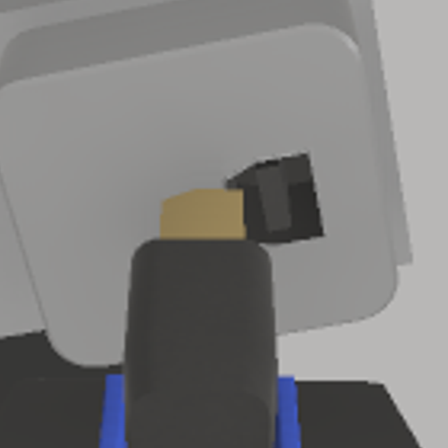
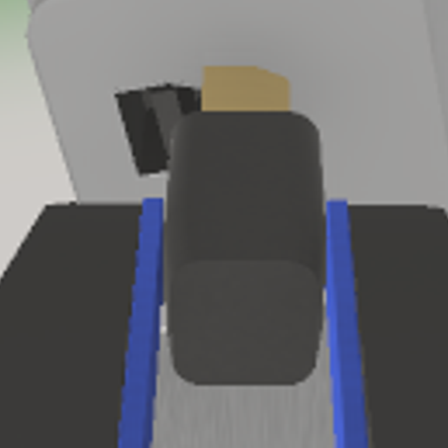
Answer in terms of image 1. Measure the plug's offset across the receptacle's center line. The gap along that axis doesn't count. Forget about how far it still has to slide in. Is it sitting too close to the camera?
No
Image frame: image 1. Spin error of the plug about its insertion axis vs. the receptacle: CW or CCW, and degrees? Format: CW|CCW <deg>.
CW 12.4
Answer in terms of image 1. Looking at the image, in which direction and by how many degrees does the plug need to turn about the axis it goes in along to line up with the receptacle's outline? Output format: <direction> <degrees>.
counterclockwise 12.4
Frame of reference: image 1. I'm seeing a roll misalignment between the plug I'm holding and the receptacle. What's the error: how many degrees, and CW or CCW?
12.4° CW
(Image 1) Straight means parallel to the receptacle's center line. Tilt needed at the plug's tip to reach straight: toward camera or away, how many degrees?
Away, 2.3°
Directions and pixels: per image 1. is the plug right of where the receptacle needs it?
no
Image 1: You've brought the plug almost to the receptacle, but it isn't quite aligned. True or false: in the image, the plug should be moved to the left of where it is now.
False
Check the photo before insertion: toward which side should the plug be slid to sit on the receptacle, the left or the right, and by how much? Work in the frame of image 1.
The right, 6.7 mm
